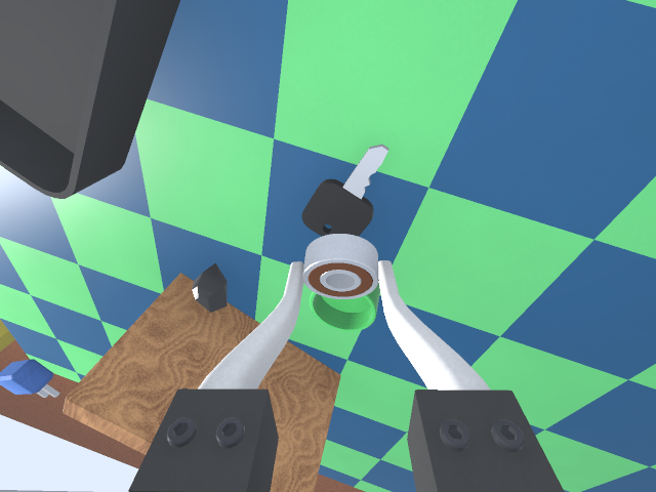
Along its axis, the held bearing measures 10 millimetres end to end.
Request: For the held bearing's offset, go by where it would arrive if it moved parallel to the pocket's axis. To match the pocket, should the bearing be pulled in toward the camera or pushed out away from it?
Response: Pushed out
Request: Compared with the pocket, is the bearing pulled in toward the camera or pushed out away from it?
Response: Pulled in
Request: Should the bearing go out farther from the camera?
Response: Yes
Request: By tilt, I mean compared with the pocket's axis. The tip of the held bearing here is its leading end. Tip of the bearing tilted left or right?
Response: Left
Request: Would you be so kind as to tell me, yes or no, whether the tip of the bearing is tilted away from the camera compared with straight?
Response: No
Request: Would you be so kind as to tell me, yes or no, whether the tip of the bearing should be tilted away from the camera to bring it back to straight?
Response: Yes
